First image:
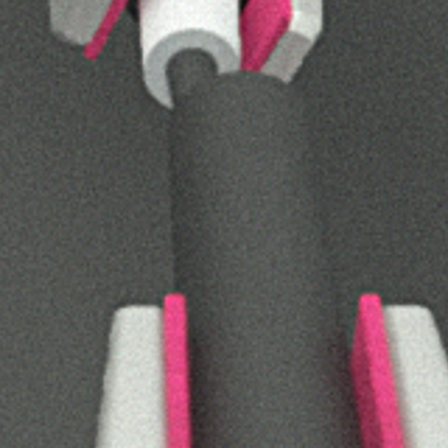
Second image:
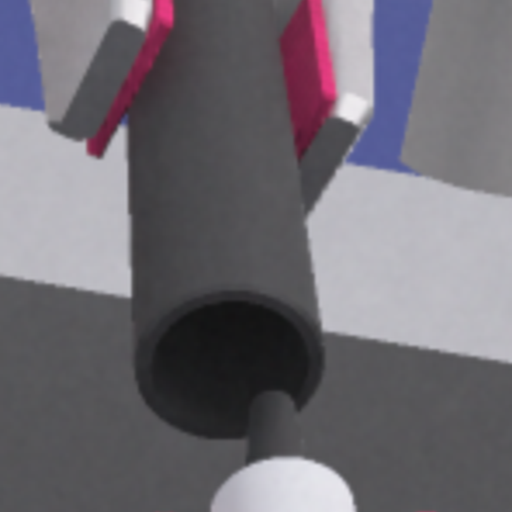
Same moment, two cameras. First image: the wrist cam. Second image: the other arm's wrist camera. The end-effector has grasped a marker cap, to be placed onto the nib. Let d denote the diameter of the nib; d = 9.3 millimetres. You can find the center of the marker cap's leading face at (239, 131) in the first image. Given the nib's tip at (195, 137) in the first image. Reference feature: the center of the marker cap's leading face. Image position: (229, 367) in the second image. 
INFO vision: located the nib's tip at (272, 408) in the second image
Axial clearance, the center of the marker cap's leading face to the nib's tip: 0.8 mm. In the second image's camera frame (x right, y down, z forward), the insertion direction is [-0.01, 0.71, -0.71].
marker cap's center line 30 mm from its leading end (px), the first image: (266, 382)
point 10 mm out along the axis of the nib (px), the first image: (198, 211)
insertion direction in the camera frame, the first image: [0.02, -0.73, 0.69]
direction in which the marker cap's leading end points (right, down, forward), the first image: [0.01, -0.73, 0.69]
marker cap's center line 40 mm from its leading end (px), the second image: (201, 52)
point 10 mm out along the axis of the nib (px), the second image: (263, 316)
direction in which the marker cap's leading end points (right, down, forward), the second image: [0.00, 0.71, -0.70]
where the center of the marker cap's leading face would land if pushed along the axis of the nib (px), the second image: (230, 375)
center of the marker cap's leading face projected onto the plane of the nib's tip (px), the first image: (238, 125)
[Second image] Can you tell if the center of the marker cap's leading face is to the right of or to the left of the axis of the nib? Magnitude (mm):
left, 2.4 mm
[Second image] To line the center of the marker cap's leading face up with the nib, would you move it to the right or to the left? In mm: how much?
right, 2.4 mm
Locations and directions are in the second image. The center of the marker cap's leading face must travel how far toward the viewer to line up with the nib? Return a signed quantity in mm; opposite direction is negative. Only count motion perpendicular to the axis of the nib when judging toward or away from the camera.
-2.9
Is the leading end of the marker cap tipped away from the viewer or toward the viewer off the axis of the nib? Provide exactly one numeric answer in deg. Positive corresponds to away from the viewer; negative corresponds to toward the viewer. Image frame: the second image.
0
